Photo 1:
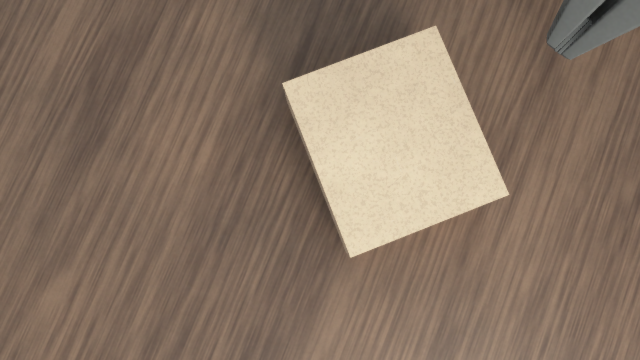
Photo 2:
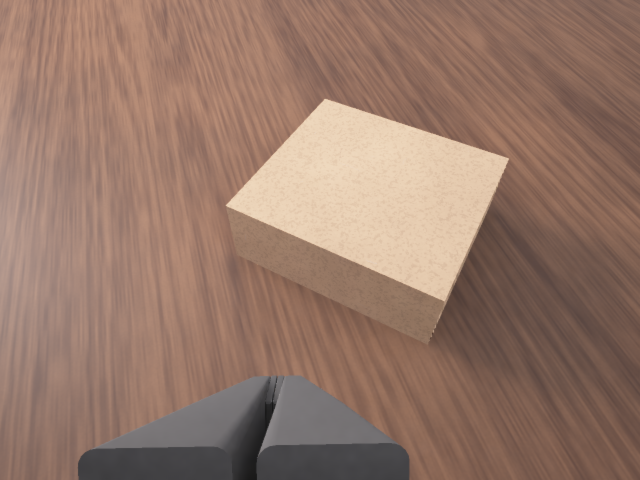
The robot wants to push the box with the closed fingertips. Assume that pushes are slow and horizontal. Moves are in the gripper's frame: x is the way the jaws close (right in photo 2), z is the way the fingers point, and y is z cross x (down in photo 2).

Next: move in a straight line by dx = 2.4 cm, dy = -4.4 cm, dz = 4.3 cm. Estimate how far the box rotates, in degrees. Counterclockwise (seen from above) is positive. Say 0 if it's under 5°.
0
